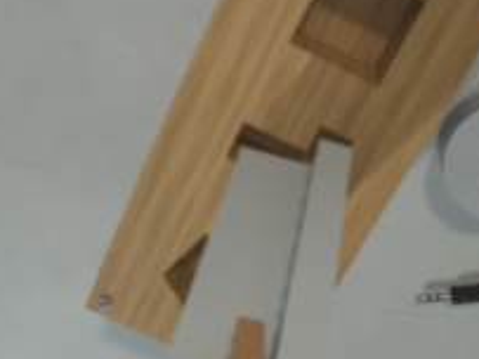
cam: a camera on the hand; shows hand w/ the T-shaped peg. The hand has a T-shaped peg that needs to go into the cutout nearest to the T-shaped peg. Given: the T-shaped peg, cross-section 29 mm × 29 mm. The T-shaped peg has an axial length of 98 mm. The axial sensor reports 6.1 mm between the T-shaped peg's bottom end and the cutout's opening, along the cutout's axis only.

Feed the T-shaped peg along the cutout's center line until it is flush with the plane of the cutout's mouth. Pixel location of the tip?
(289, 166)
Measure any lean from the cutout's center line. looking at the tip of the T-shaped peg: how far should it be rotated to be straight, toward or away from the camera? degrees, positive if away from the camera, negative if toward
+9°
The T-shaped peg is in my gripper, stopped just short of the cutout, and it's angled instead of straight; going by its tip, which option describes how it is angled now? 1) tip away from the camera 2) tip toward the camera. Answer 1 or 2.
2
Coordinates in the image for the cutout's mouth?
(282, 162)
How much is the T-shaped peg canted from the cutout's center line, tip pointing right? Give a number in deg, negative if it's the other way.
3
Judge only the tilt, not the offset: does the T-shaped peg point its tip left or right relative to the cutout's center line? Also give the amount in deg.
Right, 3 degrees
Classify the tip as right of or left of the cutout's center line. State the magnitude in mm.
Right, 2 mm
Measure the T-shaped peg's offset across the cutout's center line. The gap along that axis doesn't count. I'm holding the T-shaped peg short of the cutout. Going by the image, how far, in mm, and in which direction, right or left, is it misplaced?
2 mm, right
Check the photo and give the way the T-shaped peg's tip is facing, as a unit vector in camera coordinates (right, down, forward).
[0.13, -0.56, 0.82]
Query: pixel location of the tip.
(288, 174)
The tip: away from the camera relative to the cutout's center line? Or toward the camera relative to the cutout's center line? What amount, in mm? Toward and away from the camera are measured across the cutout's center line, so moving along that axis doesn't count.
Away, 1 mm
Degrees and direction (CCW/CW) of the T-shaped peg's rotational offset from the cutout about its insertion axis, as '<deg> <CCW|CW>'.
12 CCW
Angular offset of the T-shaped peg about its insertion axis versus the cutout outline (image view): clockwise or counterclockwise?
counterclockwise
